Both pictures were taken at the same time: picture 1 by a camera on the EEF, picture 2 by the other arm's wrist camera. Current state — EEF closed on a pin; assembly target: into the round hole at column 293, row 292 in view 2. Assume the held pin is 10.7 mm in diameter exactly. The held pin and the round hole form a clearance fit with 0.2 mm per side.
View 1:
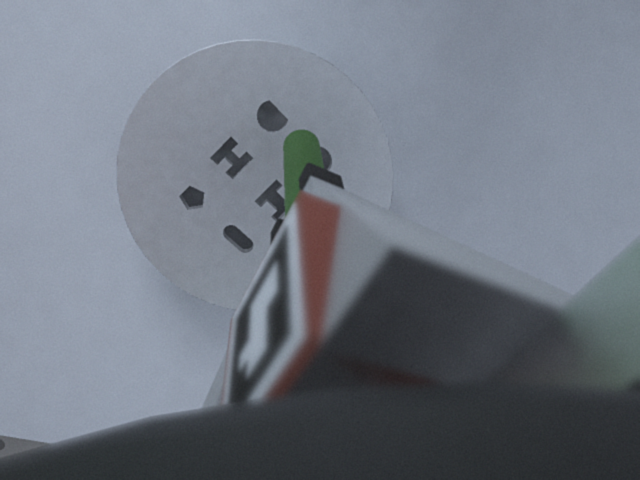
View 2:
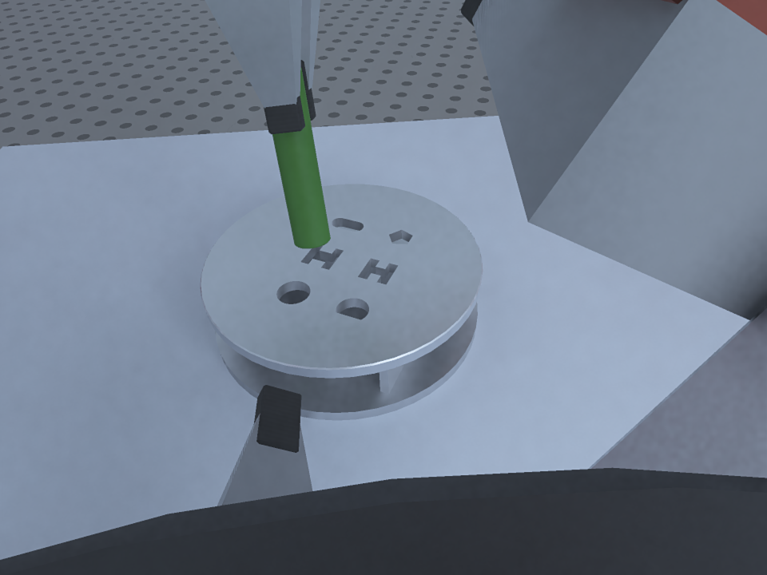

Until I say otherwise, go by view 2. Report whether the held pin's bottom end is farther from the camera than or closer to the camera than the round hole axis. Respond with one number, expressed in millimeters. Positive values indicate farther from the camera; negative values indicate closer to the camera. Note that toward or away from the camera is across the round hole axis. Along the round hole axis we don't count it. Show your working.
Tip at [312, 242], round hole at [293, 292]
Gap along the axis ≈ 24.4 mm
Pushed straight in, it lands at [321, 302]
Its miss has a component of 14.5 px closer to the camera
Scale that way ≈ 2.1 px/mm
Offset = 14.5 / 2.1 = 6.9 mm
Answer: -6.9
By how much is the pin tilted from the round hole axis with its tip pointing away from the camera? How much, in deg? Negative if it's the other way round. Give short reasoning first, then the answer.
If it were straight, the pin would be seen about 52° from end-on
It's seen about 70° from end-on
Its tail end leans 70 - 52 = 18° farther from the camera, so its tip points closer to the camera
Answer: -18
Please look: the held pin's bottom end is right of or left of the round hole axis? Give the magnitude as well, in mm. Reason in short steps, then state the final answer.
Tip at [312, 242], round hole at [293, 292]
Gap along the axis ≈ 24.4 mm
Pushed straight in, it lands at [321, 302]
Its miss has a component of 26.2 px right
Scale that way ≈ 3.1 px/mm
Offset = 26.2 / 3.1 = 8.5 mm
Answer: Right, 8.5 mm
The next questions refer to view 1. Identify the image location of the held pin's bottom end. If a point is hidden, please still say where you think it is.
[301, 146]
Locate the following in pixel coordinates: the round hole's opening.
[316, 161]
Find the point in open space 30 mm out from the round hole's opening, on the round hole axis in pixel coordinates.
[327, 177]
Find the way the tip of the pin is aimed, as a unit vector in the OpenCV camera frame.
[-0.08, -0.59, 0.80]
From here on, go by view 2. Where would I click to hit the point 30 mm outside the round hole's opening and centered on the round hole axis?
[279, 217]
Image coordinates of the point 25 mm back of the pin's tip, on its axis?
[297, 157]
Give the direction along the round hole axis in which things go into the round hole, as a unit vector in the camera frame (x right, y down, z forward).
[0.03, 0.73, 0.68]
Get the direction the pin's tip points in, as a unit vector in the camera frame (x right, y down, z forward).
[0.12, 0.90, 0.43]
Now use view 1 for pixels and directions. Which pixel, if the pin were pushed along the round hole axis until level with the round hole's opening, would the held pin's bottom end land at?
[296, 138]
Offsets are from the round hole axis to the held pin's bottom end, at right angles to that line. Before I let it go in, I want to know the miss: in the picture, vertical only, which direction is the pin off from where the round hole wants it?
Up
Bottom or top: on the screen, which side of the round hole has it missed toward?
top
